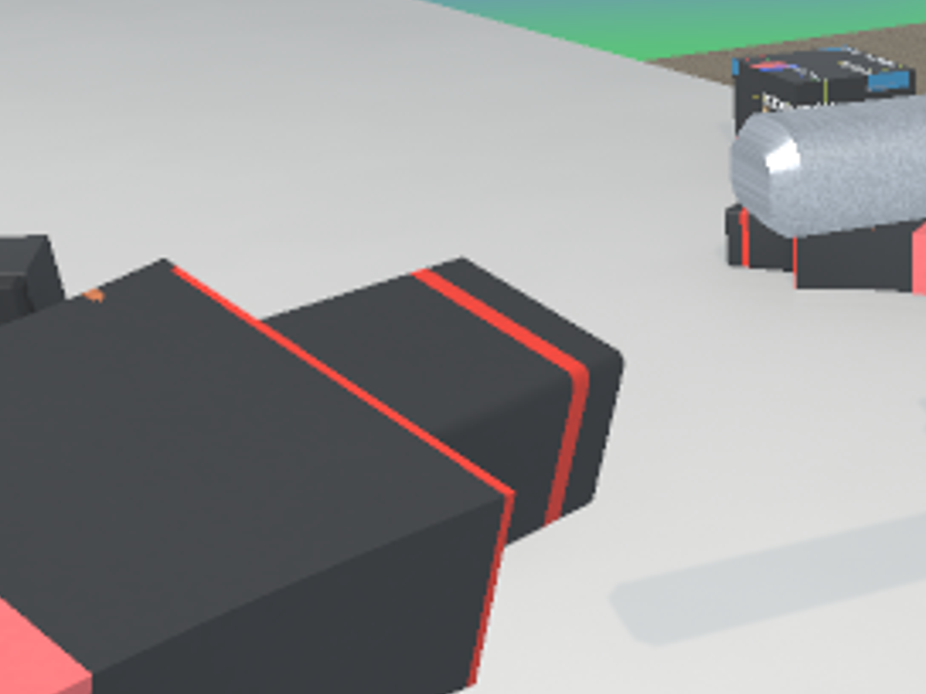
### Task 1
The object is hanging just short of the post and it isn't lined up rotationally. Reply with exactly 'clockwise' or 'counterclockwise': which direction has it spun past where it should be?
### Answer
clockwise

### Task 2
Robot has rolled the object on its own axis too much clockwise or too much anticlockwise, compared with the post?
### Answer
clockwise

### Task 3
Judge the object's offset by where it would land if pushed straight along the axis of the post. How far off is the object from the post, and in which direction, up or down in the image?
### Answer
13.3 mm down

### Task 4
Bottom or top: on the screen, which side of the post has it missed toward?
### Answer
bottom

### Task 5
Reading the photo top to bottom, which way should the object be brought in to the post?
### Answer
Toward the top

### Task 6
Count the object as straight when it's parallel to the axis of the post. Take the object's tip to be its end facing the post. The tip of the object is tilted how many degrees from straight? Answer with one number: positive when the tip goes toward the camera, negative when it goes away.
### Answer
-31°

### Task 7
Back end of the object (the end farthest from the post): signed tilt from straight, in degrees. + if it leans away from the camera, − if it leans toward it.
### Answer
-31°

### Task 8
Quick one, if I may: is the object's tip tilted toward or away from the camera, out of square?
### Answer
Away

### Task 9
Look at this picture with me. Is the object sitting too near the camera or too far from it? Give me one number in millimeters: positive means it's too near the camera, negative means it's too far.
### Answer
+5.7 mm

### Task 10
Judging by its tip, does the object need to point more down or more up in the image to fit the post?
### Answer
down

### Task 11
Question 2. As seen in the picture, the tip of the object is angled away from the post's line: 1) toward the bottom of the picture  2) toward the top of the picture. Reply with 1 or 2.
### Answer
2
